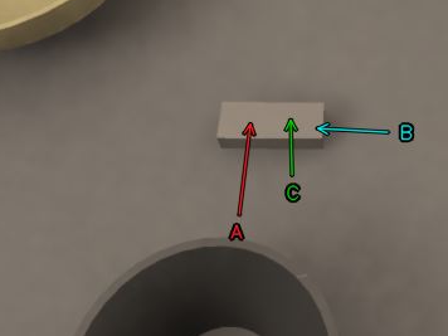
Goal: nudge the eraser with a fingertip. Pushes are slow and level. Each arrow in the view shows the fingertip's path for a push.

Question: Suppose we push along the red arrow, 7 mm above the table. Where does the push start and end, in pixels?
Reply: From (239, 214) to (250, 124)

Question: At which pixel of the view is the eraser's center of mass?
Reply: (272, 125)

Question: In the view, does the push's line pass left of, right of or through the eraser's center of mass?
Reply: Left of it

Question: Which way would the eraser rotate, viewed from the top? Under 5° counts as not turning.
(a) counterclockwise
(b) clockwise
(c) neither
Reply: b
